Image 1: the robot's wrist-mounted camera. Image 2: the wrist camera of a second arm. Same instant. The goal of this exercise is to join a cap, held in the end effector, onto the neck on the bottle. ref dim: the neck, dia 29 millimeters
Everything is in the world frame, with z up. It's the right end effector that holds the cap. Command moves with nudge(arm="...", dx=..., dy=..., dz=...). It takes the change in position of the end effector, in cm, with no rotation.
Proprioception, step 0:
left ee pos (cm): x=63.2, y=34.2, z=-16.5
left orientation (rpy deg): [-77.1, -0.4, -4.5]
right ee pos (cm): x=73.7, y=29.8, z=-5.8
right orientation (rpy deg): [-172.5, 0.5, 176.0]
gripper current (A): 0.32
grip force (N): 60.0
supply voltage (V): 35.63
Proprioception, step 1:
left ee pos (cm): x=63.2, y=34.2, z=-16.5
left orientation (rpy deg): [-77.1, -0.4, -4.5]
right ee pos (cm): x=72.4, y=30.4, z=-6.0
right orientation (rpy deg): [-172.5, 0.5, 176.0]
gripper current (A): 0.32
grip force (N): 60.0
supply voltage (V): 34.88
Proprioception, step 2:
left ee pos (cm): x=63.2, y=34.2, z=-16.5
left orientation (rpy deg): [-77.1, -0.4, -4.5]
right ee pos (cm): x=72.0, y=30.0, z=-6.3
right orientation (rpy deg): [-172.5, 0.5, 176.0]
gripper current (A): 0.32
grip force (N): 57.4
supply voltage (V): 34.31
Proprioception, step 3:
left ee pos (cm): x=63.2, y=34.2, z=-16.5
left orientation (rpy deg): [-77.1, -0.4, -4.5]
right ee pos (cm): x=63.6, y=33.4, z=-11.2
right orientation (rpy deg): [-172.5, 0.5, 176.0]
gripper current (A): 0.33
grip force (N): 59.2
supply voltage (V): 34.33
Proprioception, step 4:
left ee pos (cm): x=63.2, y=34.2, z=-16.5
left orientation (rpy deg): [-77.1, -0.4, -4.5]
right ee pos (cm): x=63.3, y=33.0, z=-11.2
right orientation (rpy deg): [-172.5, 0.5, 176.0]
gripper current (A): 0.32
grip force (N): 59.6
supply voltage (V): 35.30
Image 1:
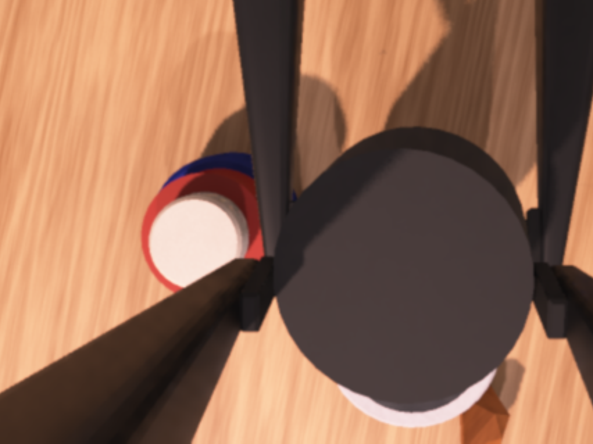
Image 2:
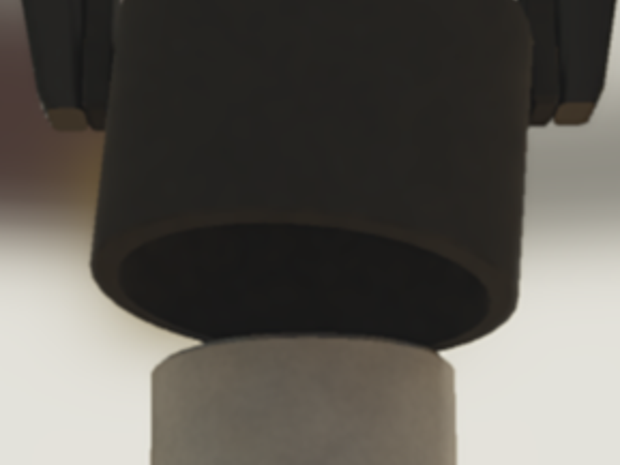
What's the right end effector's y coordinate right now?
33.0
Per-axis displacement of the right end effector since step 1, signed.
x=-9.1, y=2.6, z=-5.2
